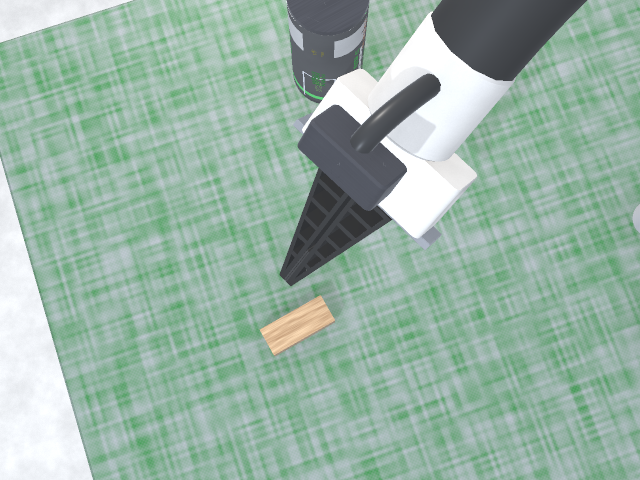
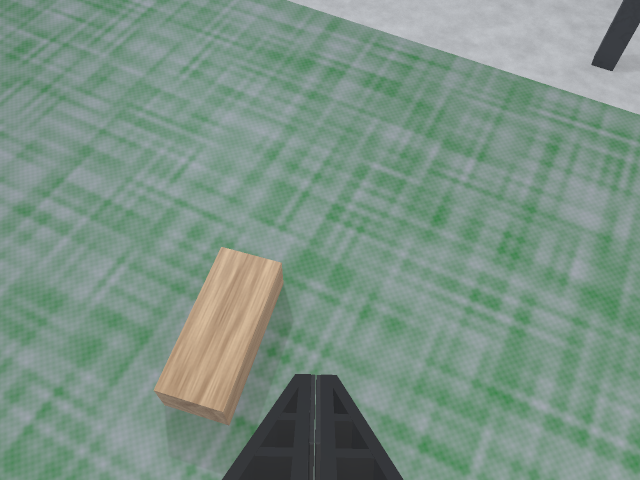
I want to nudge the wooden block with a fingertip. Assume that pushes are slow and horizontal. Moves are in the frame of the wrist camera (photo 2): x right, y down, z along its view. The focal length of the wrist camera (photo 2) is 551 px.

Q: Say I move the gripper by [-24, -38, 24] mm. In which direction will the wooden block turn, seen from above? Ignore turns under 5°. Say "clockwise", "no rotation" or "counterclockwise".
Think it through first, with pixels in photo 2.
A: The push goes from [315, 398] to [244, 264].
In photo 2, it goes mostly up.
The center of mass is at [225, 331]. Projected to the push's height, it's at [223, 327].
The push's line passes right of the center of mass.
Pushing up, right of the center of mass, turns it counterclockwise.
Answer: counterclockwise

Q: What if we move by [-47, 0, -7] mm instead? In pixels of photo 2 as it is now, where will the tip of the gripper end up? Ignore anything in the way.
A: [145, 405]
